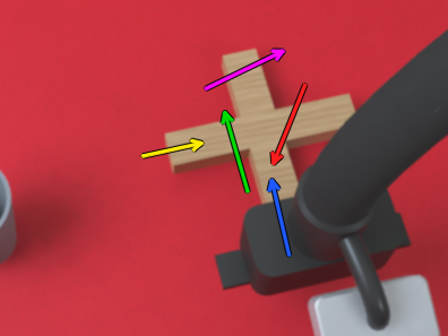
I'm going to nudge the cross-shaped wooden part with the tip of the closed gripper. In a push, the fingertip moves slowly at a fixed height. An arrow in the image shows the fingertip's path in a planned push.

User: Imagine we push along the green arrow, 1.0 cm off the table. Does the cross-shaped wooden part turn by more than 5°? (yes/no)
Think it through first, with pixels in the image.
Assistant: The push goes from (247, 191) to (224, 112).
In the image, it goes mostly up.
The center of mass is at (261, 133).
The push's line passes left of the center of mass.
Pushing up, left of the center of mass, turns it clockwise.
Answer: yes
